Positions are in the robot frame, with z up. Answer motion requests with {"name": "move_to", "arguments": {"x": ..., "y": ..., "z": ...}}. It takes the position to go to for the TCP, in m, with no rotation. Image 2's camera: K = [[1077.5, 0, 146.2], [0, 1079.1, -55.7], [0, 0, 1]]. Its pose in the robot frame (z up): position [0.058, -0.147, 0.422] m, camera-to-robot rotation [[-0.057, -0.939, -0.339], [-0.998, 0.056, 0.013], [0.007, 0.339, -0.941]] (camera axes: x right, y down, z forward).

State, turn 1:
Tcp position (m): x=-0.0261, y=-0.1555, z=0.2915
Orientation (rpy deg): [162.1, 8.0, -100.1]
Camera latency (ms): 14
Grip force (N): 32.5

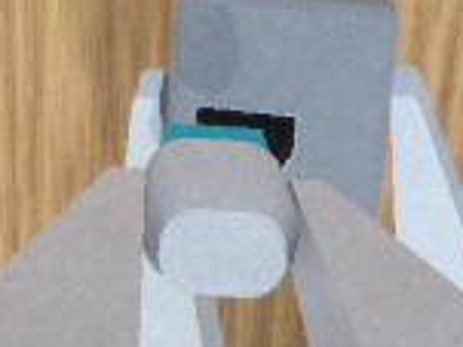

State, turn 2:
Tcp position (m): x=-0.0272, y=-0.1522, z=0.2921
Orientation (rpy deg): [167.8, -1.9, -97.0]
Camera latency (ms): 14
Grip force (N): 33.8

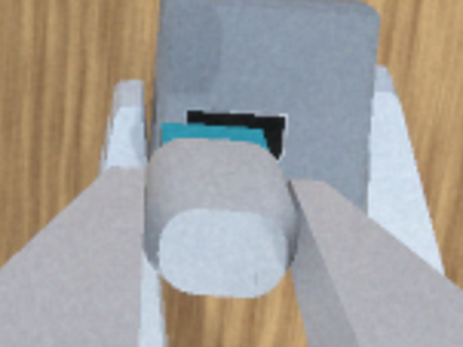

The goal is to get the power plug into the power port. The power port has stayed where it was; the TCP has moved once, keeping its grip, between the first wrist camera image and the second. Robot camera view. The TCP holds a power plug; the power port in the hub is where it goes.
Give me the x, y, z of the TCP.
x=-0.0272, y=-0.1522, z=0.2921
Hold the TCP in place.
{"name": "move_to", "arguments": {"x": -0.0272, "y": -0.1522, "z": 0.2921}}
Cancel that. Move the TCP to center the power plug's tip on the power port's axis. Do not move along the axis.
{"name": "move_to", "arguments": {"x": -0.0280, "y": -0.1570, "z": 0.2921}}
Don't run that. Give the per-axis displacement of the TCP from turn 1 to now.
x=-0.0011, y=0.0033, z=0.0006
